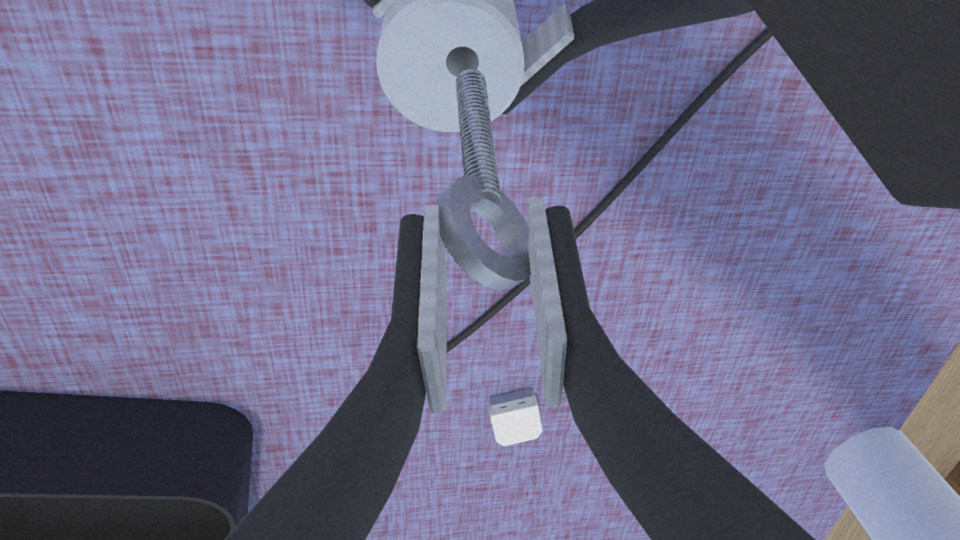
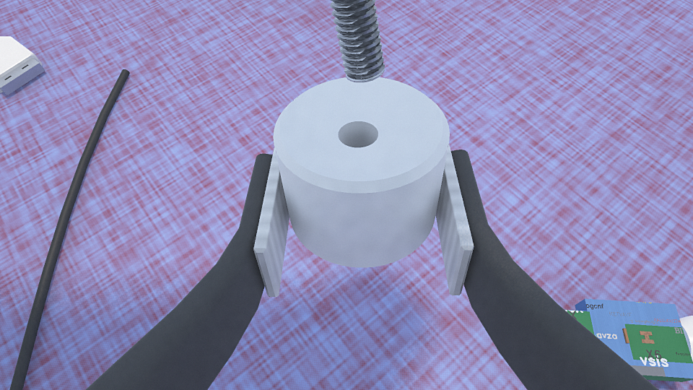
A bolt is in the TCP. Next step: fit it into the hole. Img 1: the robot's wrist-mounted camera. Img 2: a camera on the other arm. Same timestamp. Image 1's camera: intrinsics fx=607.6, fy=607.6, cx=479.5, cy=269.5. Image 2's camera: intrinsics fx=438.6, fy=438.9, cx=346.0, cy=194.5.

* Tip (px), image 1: (470, 80)
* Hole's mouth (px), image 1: (462, 62)
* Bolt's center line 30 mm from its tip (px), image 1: (486, 225)
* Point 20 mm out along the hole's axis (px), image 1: (463, 122)
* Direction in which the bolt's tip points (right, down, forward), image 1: [-0.08, -0.82, 0.57]
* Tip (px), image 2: (365, 73)
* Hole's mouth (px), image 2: (358, 134)
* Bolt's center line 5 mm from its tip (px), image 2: (358, 33)
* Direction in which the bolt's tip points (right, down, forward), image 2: [0.19, 0.72, 0.67]
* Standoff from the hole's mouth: 12 mm
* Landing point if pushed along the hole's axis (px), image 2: (365, 147)
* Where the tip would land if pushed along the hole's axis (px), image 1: (469, 47)
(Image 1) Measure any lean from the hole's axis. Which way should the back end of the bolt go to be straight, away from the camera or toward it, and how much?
Toward the camera, 10 degrees.
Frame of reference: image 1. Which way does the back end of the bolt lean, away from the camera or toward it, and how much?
Away from the camera, 10 degrees.
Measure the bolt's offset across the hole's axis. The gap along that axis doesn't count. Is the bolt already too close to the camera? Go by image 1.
Yes
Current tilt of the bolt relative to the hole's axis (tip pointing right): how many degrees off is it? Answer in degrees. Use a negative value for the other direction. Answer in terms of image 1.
-3
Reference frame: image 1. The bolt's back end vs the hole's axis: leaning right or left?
Right
